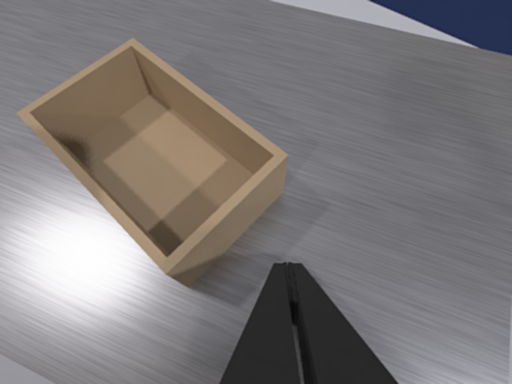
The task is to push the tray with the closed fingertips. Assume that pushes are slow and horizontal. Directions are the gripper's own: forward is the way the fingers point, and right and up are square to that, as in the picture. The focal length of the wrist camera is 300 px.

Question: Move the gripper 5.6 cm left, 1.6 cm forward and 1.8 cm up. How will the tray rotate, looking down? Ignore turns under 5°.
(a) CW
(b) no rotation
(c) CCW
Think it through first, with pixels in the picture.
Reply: The push goes from (287, 272) to (162, 217).
In the picture, it goes mostly left.
The center of mass is at (161, 159). Projected to the push's height, it's at (164, 163).
The push's line passes below the center of mass.
Pushing left, below the center of mass, turns it clockwise.
Answer: a

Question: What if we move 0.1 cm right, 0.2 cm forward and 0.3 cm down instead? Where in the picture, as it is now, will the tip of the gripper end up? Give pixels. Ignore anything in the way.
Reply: (287, 275)

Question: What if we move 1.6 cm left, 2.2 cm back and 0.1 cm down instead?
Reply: (245, 307)
